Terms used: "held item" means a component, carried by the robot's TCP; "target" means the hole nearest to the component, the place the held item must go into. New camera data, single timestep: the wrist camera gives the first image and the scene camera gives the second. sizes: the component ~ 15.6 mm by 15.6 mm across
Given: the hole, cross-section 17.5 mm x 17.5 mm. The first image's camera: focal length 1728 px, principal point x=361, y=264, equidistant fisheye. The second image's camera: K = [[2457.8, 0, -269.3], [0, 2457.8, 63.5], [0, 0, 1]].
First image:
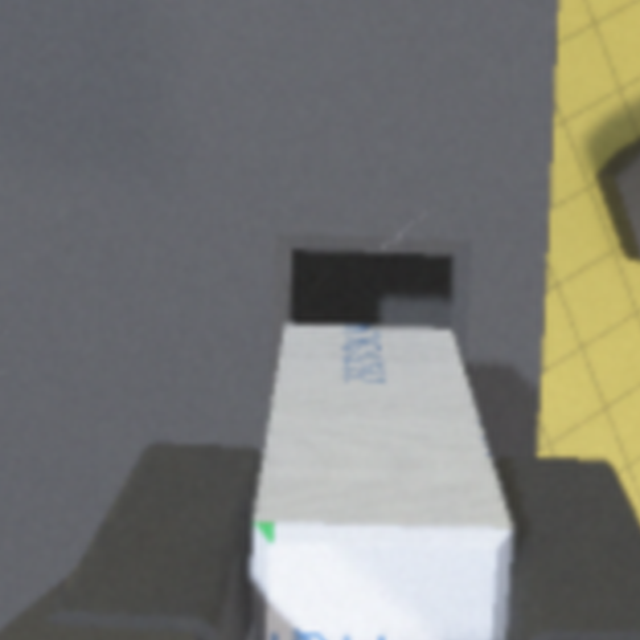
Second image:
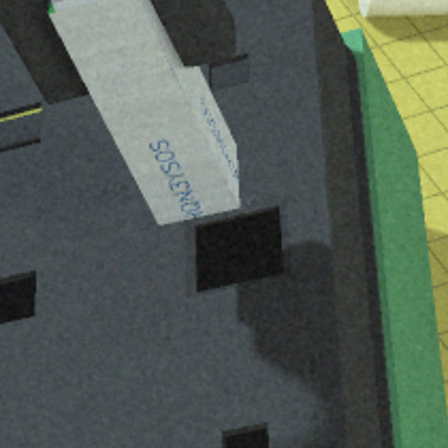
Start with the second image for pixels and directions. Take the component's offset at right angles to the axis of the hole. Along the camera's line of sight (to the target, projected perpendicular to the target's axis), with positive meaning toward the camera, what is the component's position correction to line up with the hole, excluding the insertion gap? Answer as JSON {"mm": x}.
{"mm": -2.9}
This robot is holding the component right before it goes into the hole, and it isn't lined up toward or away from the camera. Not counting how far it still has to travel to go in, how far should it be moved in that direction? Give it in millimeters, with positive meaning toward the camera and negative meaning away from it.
-2.9 mm
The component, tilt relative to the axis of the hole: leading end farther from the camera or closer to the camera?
Farther
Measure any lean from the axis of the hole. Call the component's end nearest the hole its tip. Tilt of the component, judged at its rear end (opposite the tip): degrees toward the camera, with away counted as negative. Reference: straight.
1.9°
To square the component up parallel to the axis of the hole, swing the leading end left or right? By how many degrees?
Right, 1.2°
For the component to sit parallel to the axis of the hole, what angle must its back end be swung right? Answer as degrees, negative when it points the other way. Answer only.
-1.2
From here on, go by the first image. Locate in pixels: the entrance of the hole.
x=369, y=333
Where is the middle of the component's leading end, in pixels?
x=365, y=404
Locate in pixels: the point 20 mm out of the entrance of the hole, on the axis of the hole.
x=366, y=370
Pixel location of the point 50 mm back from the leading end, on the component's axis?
x=375, y=585
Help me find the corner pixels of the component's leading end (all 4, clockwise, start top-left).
x=295, y=333, x=439, y=337, x=433, y=474, x=292, y=470
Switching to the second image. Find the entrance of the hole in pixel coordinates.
x=236, y=246
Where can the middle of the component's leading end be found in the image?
x=199, y=188
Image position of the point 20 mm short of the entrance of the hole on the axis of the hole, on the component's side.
x=201, y=180
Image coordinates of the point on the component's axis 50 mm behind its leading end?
x=111, y=11
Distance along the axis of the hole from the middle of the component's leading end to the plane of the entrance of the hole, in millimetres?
21.2 mm
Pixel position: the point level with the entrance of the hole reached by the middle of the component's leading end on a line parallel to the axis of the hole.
x=236, y=258
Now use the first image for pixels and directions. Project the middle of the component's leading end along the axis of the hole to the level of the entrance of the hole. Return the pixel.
x=368, y=361
